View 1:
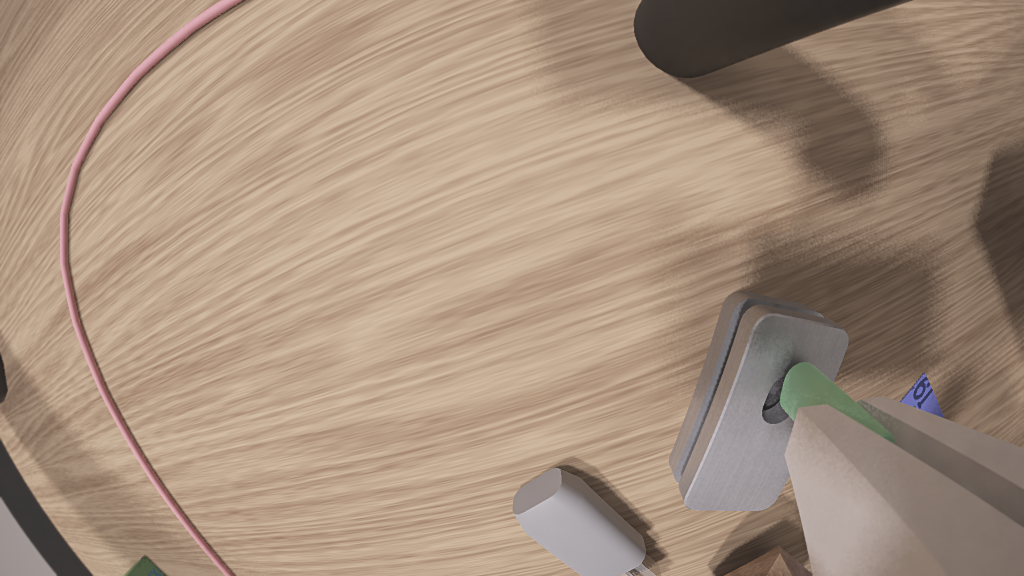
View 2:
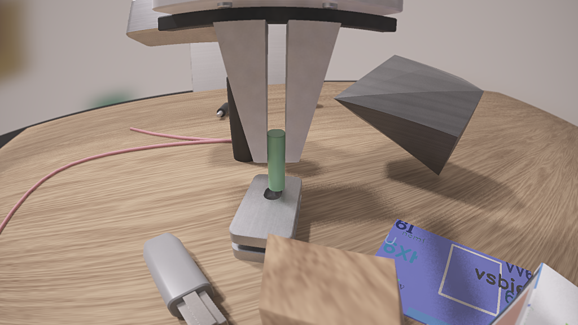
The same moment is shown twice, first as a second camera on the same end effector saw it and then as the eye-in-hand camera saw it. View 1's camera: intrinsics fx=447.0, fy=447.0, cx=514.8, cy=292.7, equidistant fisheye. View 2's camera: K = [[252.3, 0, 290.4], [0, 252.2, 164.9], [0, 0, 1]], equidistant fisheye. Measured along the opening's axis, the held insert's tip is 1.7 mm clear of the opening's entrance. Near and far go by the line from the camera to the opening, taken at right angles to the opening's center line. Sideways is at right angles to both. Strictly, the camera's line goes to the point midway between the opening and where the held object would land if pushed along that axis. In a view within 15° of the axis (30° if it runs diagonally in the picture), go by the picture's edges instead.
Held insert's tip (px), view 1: [797, 386]
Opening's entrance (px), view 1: [782, 400]
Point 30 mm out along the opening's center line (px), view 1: [859, 489]
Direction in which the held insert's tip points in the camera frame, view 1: [0.05, -0.28, 0.96]
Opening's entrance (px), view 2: [273, 193]
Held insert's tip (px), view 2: [276, 185]
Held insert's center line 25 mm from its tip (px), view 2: [276, 138]
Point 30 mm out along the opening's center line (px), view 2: [272, 134]
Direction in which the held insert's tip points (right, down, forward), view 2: [-0.02, 0.88, 0.47]
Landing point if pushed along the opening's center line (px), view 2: [276, 188]
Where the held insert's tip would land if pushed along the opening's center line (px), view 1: [793, 382]
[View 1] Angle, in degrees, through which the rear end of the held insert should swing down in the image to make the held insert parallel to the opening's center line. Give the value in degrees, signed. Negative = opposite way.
0
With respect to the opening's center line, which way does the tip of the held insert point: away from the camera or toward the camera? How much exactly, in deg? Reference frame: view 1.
0°
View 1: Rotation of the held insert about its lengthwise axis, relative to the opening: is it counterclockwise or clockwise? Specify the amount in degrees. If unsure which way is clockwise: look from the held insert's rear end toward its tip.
Counterclockwise, 10°
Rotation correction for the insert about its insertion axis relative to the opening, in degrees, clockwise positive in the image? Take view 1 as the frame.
+10
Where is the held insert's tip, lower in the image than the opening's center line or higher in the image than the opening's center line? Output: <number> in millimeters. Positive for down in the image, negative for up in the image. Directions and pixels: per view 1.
-4
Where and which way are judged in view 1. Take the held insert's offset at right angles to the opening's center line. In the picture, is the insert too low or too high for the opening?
It's too high in the picture.
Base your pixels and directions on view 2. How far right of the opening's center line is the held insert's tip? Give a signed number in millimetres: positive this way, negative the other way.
+2
